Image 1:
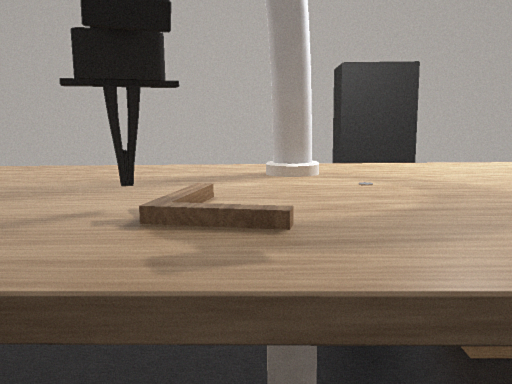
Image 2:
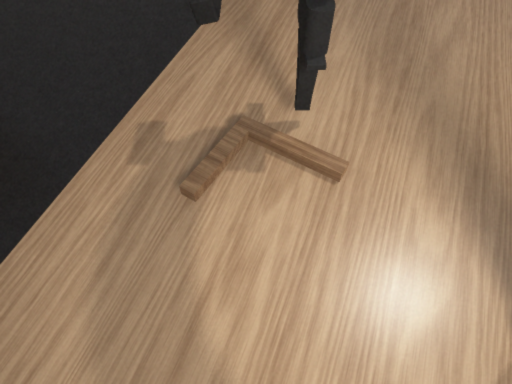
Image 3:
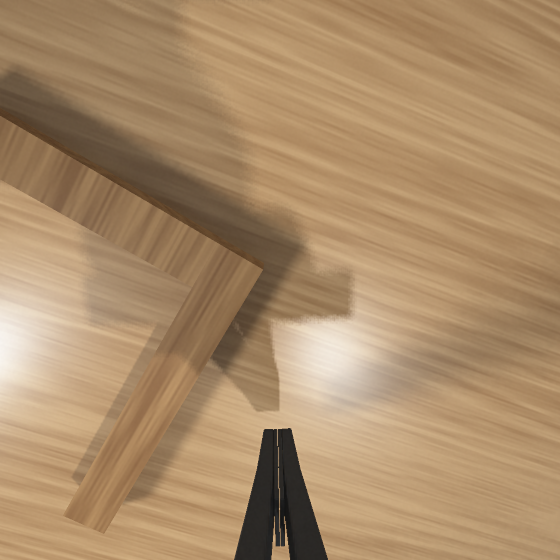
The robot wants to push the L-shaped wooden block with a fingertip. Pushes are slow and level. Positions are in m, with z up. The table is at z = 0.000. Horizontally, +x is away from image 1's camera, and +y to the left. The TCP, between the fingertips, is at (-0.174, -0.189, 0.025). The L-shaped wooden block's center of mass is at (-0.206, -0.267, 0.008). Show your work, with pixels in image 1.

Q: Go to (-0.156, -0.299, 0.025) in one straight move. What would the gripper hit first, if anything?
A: Path of the gripper's tip: (127, 185) to (235, 181)
Height above the table: 0.025 m to 0.025 m
Nothing is in the way.
Answer: Nothing
